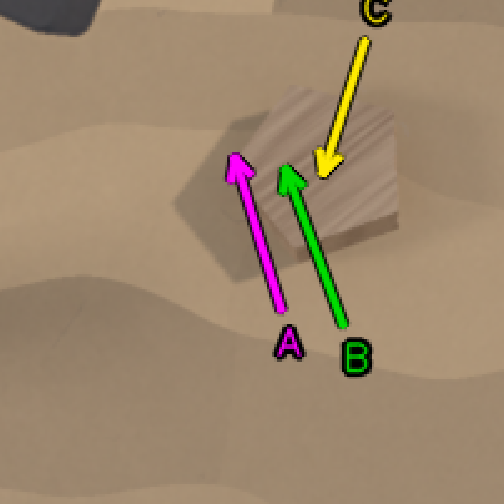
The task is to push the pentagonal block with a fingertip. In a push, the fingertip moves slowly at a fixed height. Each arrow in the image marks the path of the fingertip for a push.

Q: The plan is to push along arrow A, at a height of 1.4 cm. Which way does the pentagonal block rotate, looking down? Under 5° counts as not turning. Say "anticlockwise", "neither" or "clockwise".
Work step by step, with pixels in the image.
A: The push goes from (281, 309) to (234, 157).
In the image, it goes mostly up.
The center of mass is at (323, 172). Projected to the push's height, it's at (322, 167).
The push's line passes left of the center of mass.
Pushing up, left of the center of mass, turns it clockwise.
Answer: clockwise
